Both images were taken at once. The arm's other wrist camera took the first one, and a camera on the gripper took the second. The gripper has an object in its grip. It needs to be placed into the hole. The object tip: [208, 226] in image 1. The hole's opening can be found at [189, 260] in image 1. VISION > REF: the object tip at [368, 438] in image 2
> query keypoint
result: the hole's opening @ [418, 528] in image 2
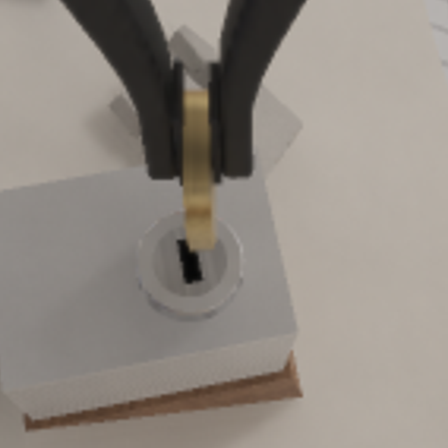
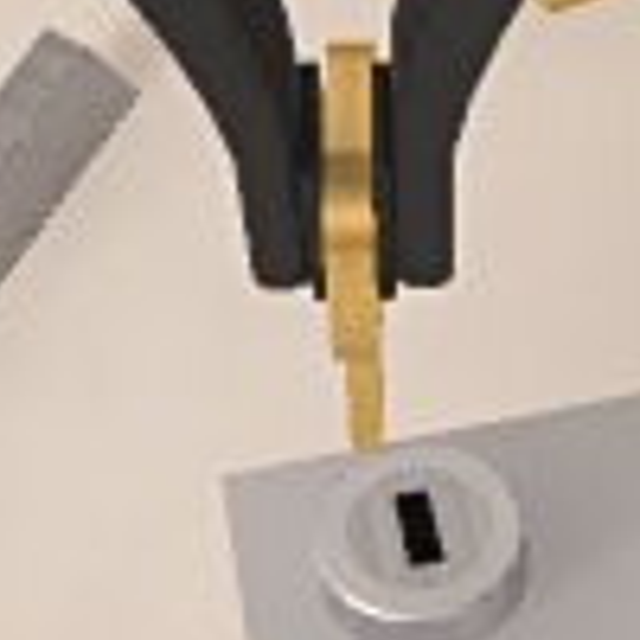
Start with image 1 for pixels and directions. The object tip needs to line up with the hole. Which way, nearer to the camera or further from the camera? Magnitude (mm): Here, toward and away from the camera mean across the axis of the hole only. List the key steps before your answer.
Image 1: tip at [208, 226], hole at [189, 260]
Image 2: tip at [368, 438], hole at [418, 528]
Let g be the gap along the axis, d the offset away from image 1's camera, and s the offset to the right in image 1
s ≈ 3.2 mm
In image 1 it looks 5.7 mm out along the axis: 0.27 g + 0.96 d - 0.03 s = 5.7
In image 2 it looks 8.2 mm out along the axis: 0.58 g - 0.81 d + 0.08 s = 8.2
Solving: g = 15.9 mm, d = 1.6 mm
Answer: nearer, 1.6 mm
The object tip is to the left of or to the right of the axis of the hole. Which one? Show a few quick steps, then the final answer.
Tip at [208, 226], hole at [189, 260]
Gap along the axis ≈ 16.0 mm
Pushed straight in, it lands at [207, 252]
Its miss has a component of 17.5 px to the right
Scale that way ≈ 5.41 px/mm
Offset = 17.5 / 5.41 = 3.2 mm
Answer: right
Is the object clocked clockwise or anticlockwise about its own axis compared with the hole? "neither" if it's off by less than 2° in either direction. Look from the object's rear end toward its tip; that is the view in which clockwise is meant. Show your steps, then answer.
Across its tip, its midline runs from [200, 226] to [216, 226]
Matched to the hole, that would run from [200, 228] to [216, 225]
So it's rolled about 11° clockwise
Answer: clockwise
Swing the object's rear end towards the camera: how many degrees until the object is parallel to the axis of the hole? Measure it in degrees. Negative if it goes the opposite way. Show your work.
If it were straight, the object would be seen about 17° from end-on
It's seen about 16° from end-on
Its rear end leans 17 - 16 = 1° nearer to the camera, so its tip points further from the camera
Answer: -1
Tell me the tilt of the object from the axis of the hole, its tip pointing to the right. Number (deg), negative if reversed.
3
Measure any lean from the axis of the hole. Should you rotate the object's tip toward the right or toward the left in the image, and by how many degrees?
Toward the left, 3°
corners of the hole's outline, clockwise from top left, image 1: [176, 240], [194, 237], [203, 281], [184, 284]
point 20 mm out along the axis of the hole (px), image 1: [189, 228]
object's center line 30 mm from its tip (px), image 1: [200, 169]
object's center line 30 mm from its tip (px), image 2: [354, 195]
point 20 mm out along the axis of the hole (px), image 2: [402, 393]
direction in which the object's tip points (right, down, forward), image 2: [0.01, 0.71, 0.70]
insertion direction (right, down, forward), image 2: [0.06, 0.70, 0.72]
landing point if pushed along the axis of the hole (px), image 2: [383, 543]
